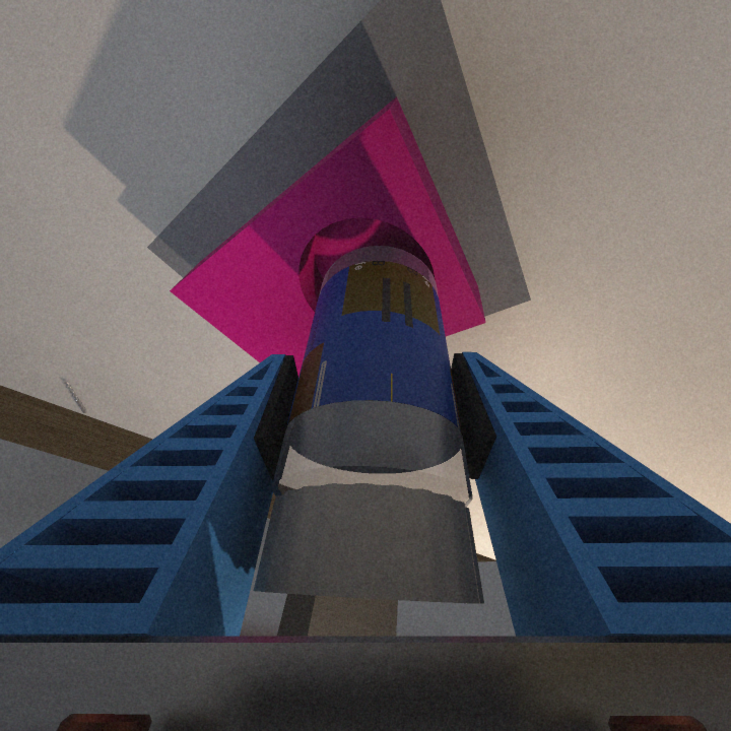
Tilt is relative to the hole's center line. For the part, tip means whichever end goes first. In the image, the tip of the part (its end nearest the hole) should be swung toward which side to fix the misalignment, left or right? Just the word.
right
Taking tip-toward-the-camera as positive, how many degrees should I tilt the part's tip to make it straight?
-2.0 degrees
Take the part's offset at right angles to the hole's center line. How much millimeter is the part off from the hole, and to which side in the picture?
4.7 mm to the right
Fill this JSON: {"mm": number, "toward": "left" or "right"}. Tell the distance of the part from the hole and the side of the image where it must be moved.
{"mm": 4.7, "toward": "left"}
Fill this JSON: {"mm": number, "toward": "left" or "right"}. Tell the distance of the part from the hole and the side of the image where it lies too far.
{"mm": 4.7, "toward": "right"}
